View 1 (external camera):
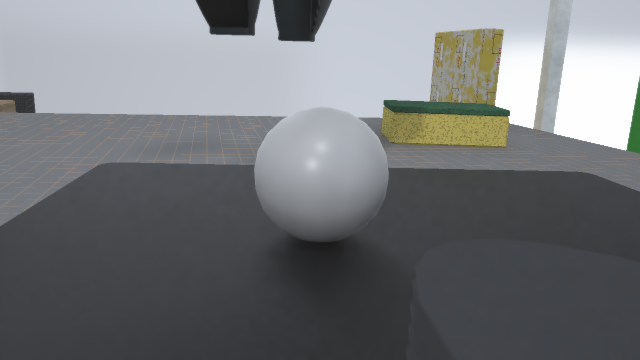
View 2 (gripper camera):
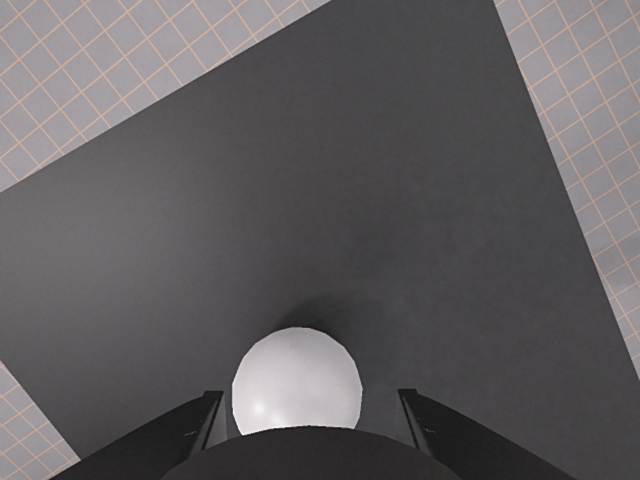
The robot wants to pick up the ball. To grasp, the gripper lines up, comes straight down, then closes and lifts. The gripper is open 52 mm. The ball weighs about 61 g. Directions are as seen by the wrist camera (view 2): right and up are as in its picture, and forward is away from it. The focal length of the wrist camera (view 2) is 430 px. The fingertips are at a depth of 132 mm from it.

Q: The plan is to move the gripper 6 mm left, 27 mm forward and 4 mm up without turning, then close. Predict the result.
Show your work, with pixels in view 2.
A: Open fingertips: (225, 374) and (366, 372)
Their height above the table: 58 mm
Way in: clear.
Between the pads: nothing. They close 9 mm short of it.
Answer: The fingers miss it, and close on air.

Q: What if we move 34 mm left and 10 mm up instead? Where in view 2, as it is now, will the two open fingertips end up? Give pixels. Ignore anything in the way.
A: (114, 383) and (284, 381)

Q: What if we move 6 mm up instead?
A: (225, 396) and (395, 394)

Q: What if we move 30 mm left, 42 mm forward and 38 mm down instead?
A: (173, 467) and (302, 466)
